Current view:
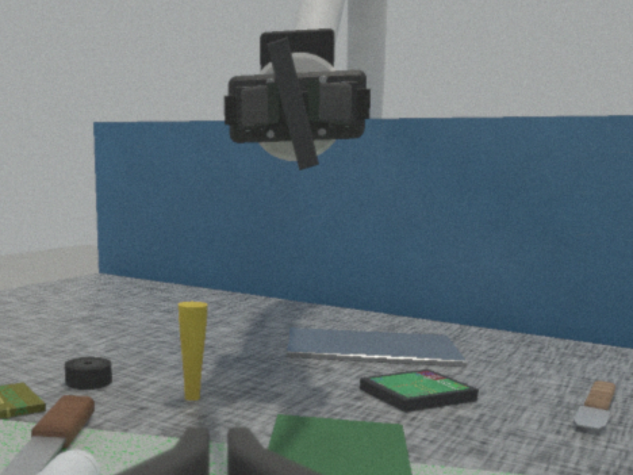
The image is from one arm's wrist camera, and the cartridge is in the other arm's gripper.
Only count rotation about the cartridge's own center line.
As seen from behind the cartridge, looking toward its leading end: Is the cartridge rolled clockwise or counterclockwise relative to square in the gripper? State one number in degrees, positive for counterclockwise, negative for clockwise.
-15
